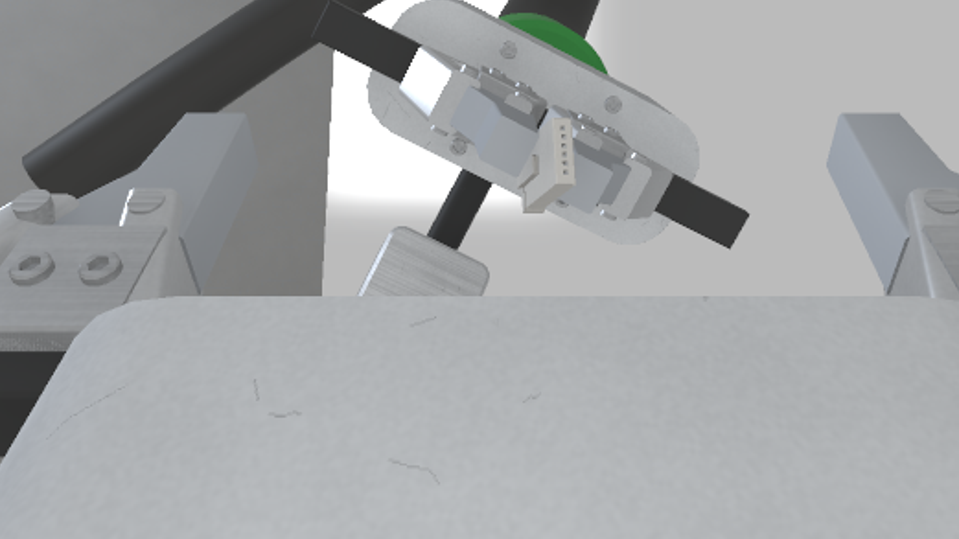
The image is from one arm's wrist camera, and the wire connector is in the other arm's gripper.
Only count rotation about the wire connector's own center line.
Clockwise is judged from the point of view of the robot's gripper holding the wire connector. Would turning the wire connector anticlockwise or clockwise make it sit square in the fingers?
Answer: Anticlockwise
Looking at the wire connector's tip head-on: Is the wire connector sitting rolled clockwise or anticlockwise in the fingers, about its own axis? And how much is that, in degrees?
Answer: 25.5° anticlockwise
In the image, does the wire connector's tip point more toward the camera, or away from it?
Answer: Toward
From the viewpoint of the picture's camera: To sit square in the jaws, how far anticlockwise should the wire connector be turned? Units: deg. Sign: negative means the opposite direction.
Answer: -25.5
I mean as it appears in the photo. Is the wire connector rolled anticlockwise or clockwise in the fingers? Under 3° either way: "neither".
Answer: Anticlockwise
